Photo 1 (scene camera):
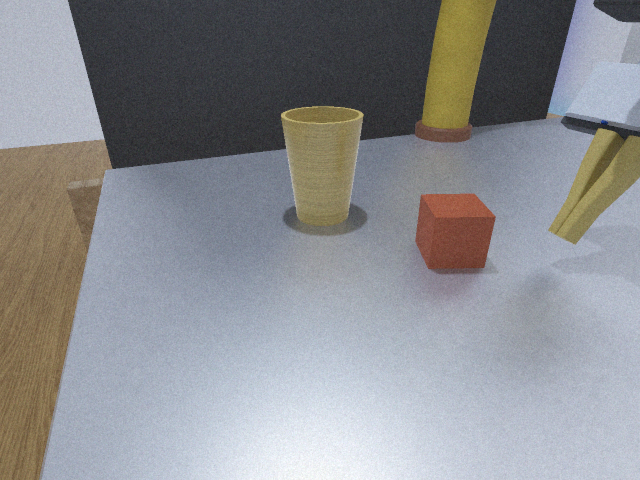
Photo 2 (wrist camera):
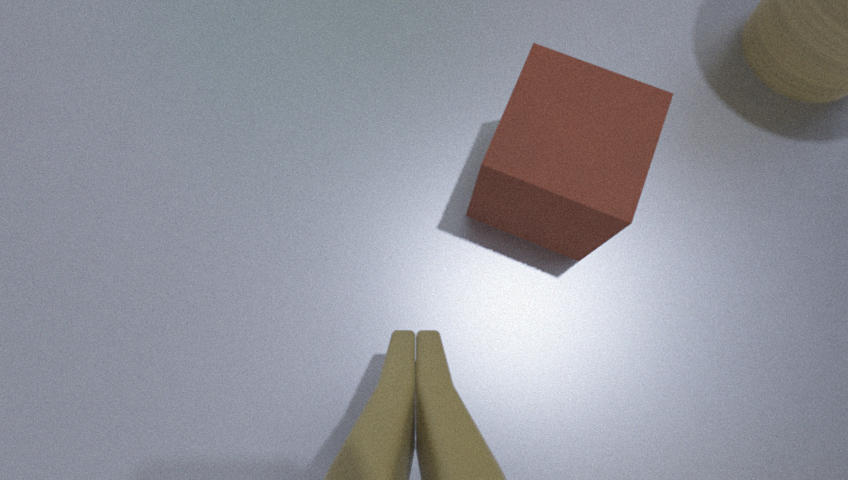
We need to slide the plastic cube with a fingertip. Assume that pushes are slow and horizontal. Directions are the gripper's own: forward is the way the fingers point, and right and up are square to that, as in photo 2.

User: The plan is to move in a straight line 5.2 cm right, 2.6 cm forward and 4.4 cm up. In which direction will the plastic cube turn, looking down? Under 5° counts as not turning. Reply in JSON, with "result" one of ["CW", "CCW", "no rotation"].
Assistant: {"result": "CCW"}

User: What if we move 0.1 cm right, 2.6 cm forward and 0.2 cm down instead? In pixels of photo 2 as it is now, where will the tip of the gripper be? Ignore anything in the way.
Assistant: [417, 331]

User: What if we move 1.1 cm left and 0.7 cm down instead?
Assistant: [378, 385]
